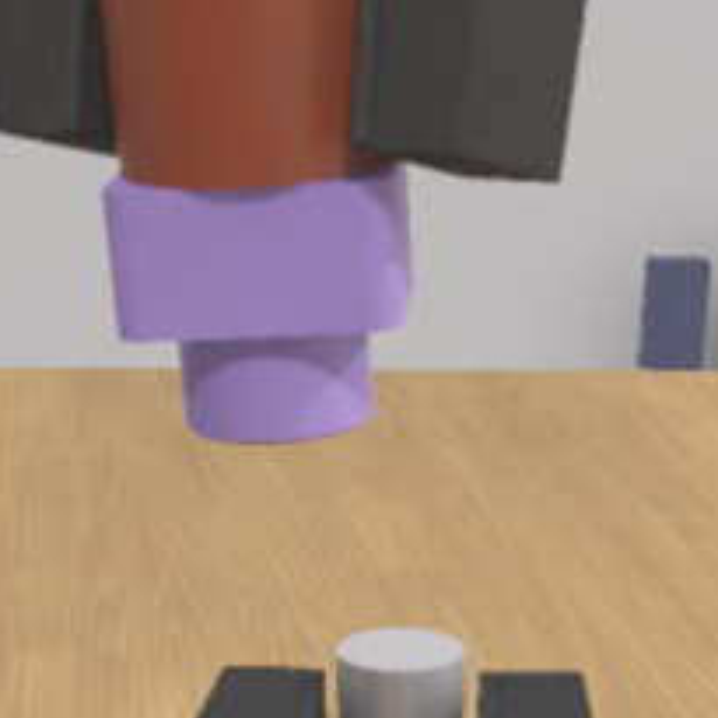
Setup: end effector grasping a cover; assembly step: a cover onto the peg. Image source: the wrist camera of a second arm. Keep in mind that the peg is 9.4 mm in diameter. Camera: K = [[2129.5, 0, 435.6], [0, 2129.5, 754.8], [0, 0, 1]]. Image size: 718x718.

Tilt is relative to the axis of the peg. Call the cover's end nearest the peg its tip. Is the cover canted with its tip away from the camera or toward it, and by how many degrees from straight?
Tip away from the camera, 2°
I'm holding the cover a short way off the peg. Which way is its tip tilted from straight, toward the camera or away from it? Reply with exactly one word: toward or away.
away
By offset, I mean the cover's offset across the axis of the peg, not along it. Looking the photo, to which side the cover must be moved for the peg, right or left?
Right
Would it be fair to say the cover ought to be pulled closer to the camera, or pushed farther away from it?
pulled
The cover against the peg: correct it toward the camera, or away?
toward the camera
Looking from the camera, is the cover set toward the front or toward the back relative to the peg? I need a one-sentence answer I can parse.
It is set toward the back.
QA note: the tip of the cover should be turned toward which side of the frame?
Left
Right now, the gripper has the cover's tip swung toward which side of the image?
Right
